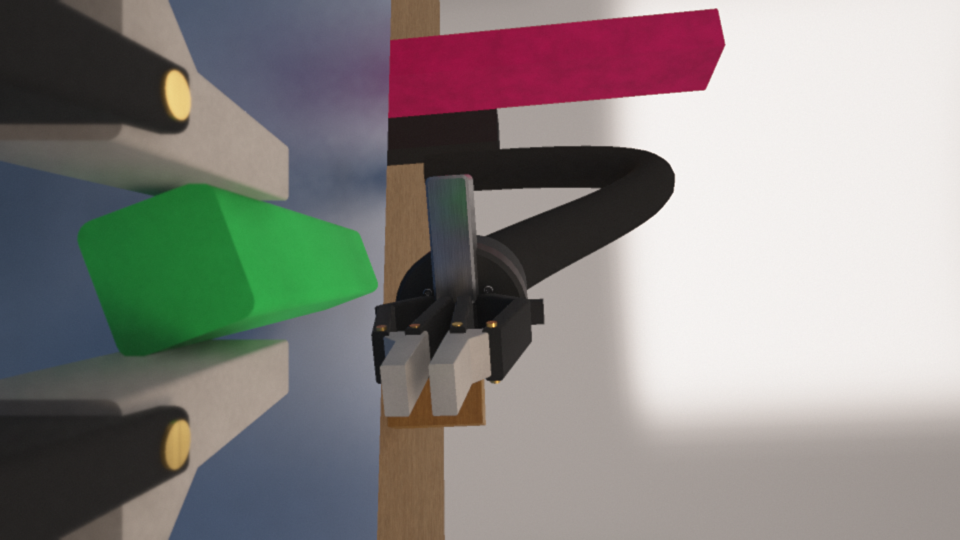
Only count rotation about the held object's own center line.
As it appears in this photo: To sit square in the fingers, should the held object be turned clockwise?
yes
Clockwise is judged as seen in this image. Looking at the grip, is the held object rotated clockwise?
no
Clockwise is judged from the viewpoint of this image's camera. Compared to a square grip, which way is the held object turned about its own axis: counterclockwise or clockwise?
counterclockwise
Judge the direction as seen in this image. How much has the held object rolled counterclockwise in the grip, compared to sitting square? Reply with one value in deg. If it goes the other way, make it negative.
20.6
